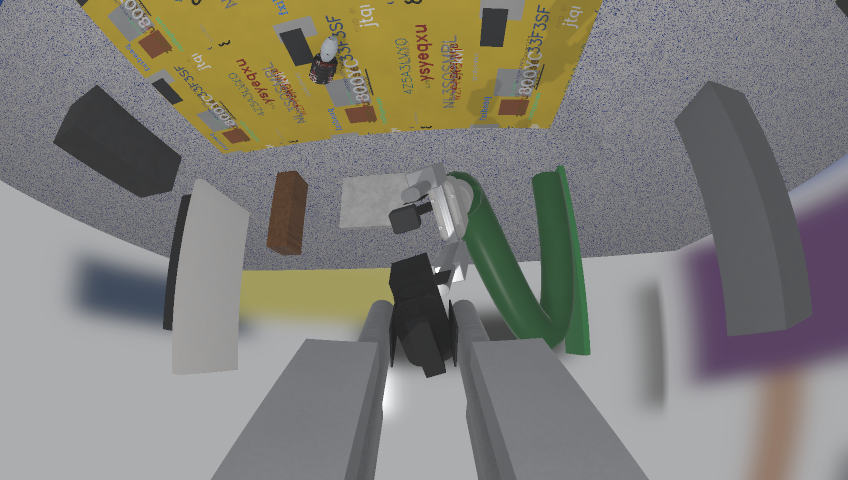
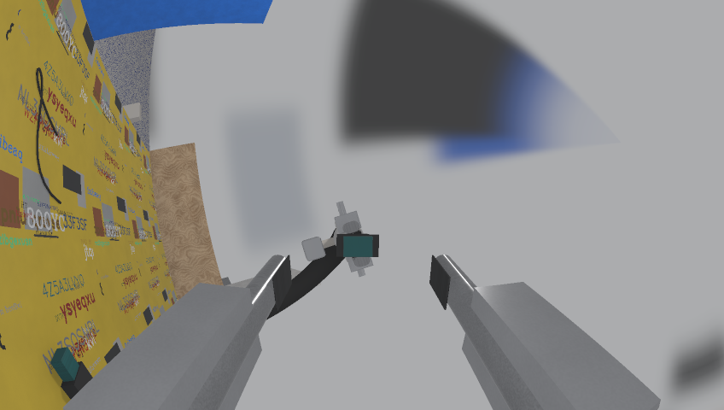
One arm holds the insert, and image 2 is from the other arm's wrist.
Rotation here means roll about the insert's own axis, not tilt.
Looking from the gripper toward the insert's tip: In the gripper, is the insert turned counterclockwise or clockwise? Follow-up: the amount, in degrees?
18° counterclockwise
